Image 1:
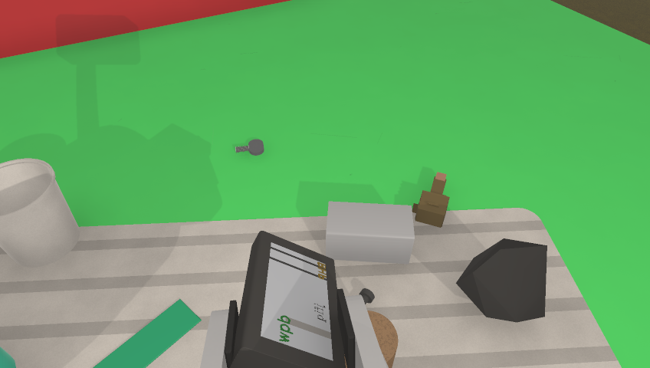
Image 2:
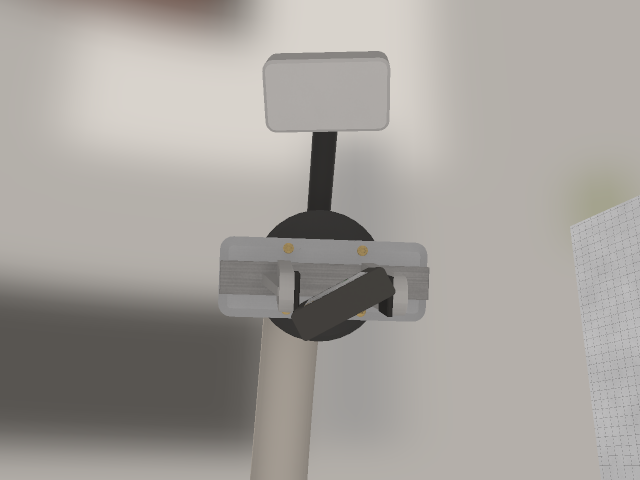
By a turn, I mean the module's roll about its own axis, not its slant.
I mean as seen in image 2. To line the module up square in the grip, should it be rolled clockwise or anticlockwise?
clockwise
